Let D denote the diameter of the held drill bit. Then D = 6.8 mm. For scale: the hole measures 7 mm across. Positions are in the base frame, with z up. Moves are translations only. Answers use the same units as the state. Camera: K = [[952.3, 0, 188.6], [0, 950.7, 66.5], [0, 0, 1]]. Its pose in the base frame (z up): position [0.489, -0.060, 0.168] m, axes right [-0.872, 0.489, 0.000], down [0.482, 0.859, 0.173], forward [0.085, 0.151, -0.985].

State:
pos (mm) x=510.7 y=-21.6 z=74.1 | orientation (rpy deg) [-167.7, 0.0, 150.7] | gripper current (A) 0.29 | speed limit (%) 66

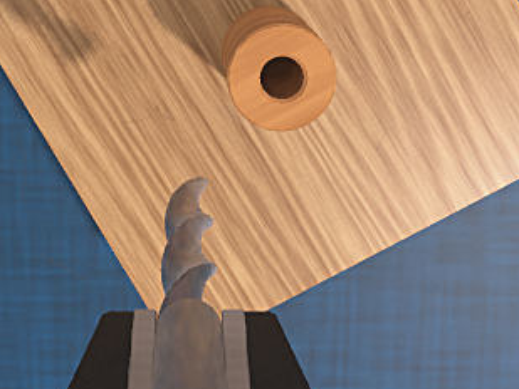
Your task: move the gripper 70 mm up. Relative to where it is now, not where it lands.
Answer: x=0.0 y=0.0 z=70.0
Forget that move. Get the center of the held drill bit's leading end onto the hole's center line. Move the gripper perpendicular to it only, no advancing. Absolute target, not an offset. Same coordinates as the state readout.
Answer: x=490.2 y=-28.0 z=74.1
